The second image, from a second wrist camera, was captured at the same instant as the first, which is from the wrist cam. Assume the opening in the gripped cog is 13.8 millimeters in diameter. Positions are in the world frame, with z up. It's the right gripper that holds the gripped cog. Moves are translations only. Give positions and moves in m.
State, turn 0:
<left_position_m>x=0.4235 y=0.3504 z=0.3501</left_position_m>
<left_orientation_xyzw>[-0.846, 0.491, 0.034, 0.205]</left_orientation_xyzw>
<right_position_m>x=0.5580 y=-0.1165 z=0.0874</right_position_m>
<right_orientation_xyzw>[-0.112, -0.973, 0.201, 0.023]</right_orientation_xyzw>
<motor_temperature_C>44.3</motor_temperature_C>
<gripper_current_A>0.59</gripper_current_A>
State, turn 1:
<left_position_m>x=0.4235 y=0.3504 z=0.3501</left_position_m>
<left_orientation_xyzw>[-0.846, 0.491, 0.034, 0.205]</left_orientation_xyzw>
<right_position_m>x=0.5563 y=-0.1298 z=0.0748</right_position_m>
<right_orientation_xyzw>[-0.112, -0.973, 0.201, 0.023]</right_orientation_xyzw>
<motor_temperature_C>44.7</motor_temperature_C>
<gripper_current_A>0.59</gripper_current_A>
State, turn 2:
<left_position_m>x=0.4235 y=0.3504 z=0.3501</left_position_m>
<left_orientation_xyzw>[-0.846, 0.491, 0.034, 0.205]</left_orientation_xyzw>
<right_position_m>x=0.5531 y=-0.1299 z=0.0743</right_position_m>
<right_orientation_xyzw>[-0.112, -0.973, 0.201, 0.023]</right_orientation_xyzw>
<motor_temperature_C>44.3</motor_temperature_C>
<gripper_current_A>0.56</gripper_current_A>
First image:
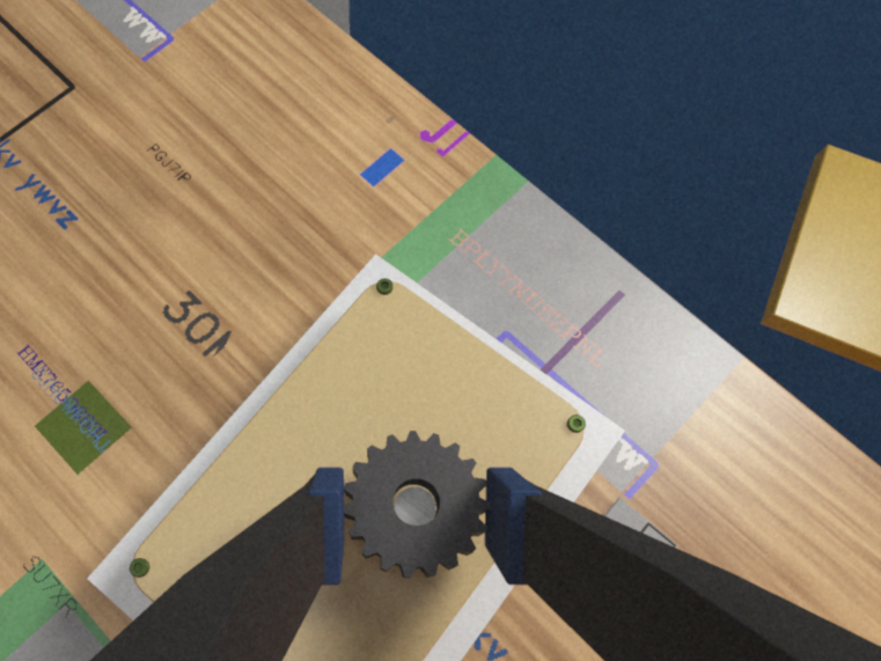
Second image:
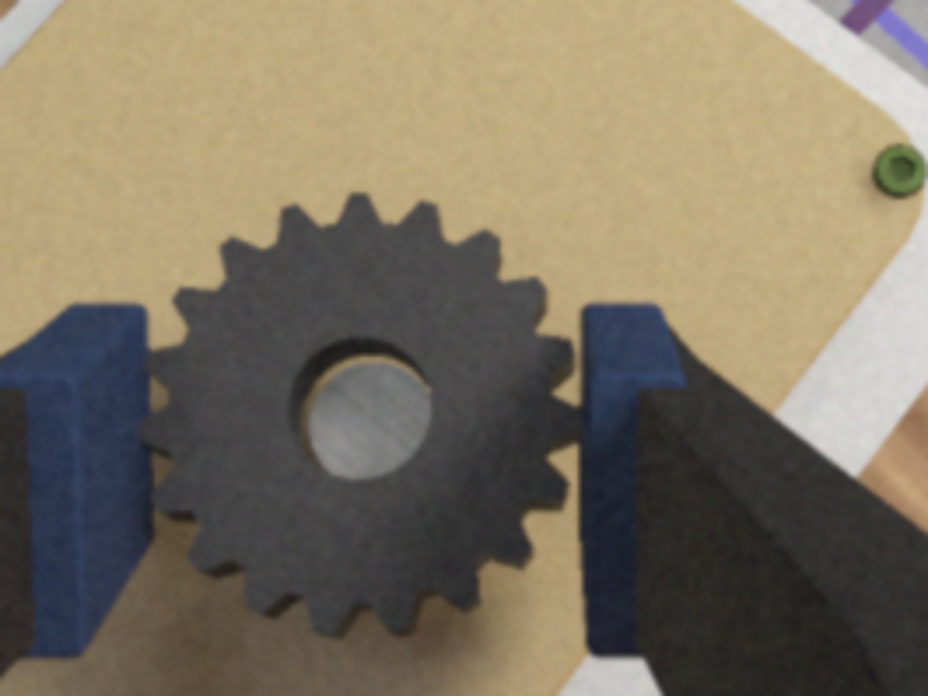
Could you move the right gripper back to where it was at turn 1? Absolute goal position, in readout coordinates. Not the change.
x=0.5563 y=-0.1298 z=0.0748
